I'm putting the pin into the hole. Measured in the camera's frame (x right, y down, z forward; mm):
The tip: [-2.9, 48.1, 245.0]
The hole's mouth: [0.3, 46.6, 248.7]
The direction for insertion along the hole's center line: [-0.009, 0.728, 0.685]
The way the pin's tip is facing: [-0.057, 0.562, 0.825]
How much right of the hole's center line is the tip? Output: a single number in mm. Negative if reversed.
-3.2
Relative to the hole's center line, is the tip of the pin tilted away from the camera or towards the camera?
Away
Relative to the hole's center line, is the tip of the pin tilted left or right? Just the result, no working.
Left
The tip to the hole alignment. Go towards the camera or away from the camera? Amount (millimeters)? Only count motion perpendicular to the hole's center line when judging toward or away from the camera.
3.7 mm away
